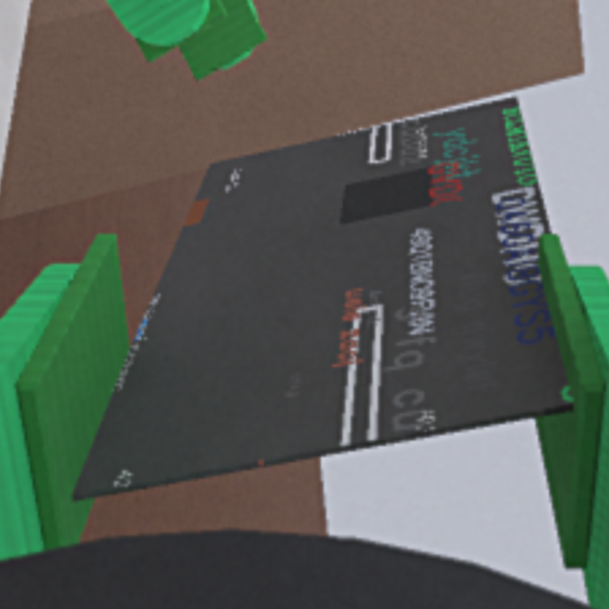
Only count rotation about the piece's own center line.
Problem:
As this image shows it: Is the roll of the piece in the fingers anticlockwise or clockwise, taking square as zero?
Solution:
anticlockwise

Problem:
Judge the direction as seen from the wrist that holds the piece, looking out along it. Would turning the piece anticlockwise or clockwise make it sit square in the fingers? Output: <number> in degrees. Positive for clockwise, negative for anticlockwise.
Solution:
14

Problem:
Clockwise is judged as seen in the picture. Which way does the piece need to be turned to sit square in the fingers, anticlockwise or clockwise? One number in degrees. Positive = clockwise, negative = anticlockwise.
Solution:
14
